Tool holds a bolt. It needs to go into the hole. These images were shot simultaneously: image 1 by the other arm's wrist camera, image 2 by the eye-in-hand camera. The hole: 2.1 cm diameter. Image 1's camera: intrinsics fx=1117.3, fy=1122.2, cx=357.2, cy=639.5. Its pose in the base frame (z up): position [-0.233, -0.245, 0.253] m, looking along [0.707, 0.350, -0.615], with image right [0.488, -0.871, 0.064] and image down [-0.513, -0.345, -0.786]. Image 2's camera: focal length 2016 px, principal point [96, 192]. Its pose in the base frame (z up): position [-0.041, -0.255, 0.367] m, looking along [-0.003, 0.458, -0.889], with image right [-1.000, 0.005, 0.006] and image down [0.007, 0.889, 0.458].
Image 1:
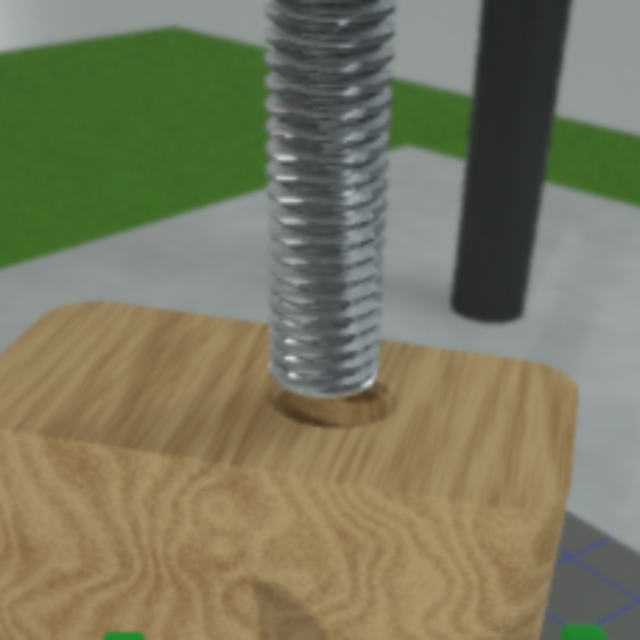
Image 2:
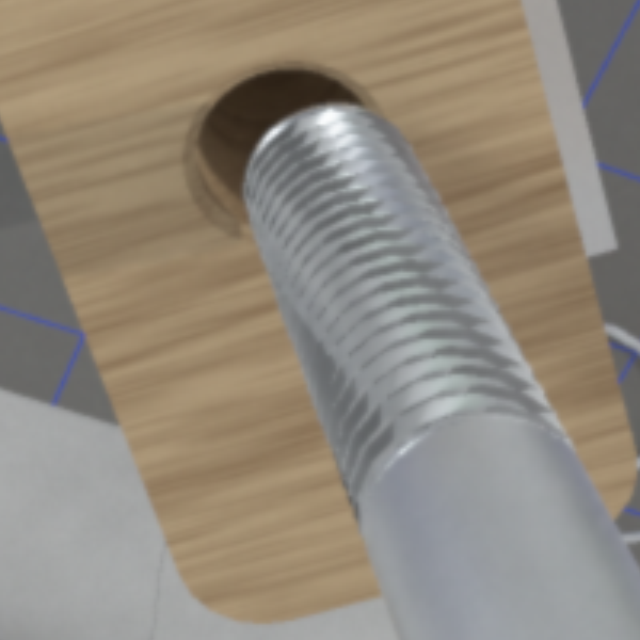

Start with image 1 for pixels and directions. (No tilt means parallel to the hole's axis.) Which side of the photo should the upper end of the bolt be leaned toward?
The right.

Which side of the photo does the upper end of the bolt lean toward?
The left.

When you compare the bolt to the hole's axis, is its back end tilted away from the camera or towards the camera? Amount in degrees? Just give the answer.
Towards, 4.7°

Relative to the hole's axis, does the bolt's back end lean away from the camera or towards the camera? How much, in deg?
Towards, 4.7°

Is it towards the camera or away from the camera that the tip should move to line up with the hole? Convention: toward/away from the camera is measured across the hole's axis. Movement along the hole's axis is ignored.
Away
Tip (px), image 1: [324, 373]
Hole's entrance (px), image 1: [331, 397]
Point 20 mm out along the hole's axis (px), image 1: [337, 293]
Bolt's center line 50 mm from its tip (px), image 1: [329, 75]
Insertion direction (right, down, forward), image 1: [-0.06, 0.79, 0.61]
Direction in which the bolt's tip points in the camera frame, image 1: [-0.04, 0.73, 0.68]
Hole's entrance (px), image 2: [287, 157]
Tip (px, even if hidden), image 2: [328, 180]
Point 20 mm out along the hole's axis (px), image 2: [304, 240]
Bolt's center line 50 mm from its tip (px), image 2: [435, 422]
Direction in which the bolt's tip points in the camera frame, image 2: [-0.09, -0.44, 0.89]
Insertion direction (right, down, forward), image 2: [-0.01, -0.46, 0.89]
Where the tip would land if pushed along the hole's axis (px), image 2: [322, 155]
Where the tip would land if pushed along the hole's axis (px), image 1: [322, 406]
